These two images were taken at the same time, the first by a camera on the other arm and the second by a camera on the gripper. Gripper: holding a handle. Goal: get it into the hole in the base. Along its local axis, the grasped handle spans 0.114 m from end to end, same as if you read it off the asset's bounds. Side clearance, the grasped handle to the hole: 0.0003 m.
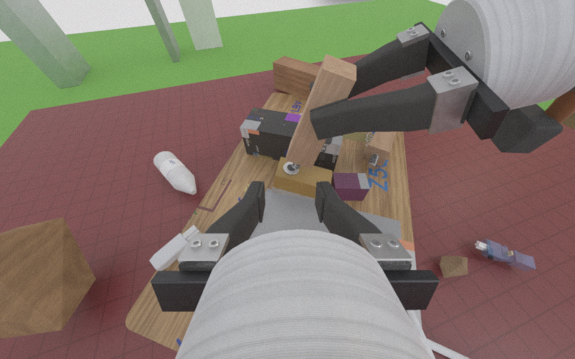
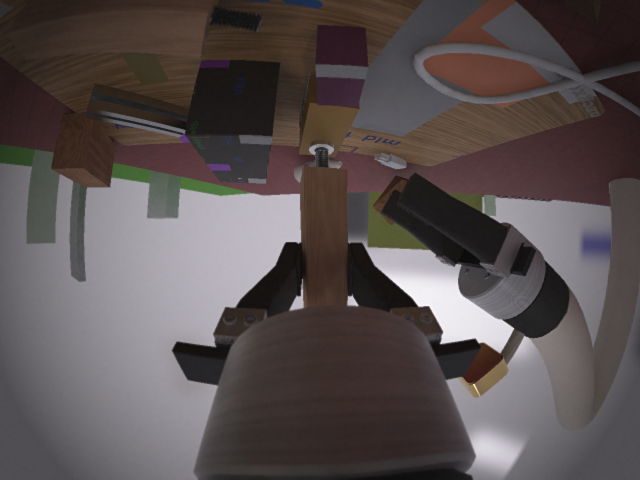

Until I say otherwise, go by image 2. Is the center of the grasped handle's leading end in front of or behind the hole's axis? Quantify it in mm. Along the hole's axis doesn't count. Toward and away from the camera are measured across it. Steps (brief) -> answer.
Image 2: tip at (321, 152), hole at (321, 150)
Image 1: tip at (295, 166), hole at (291, 167)
Let g be the gap along the axis, d the offset away from image 2's camera, and s the offset to the right in image 2
s ≈ 0.3 mm
In image 2 it looks 1.6 mm out along the axis: 0.88 g + 0.48 d = 1.6
In image 1 it looks 4.4 mm across the axis (right is positive): -0.98 d + 0.19 s = 4.4
Solving: g = 4.2 mm, d = -4.4 mm
Answer: 4.4 mm in front
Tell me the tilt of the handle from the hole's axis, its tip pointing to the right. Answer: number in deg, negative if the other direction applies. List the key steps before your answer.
Tip at (321, 152)
50 mm back along its center line: (323, 216)
If it were straight, that would be at (321, 218)
The difference has a component of 1.1 px to the right
At about 1.49 px/mm, that's 1.1 / 1.49 = 0.7 mm
Its tail end leans asin(0.7 / 50) = 1° that way, so its tip points to the left
Answer: -1
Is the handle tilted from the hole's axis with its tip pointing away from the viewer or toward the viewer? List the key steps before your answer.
If it were straight, the handle would be seen about 62° from end-on
It's seen about 57° from end-on
Its tail end leans 62 - 57 = 5° toward the viewer, so its tip points away from the viewer
Answer: Away
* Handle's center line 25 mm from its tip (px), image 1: (302, 152)
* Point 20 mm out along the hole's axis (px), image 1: (294, 156)
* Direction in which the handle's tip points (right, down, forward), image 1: [-0.23, 0.54, 0.81]
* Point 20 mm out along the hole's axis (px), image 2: (321, 174)
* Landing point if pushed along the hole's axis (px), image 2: (321, 147)
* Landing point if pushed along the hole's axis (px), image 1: (295, 168)
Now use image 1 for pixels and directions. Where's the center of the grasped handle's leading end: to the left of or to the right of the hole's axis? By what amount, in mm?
4.4 mm right
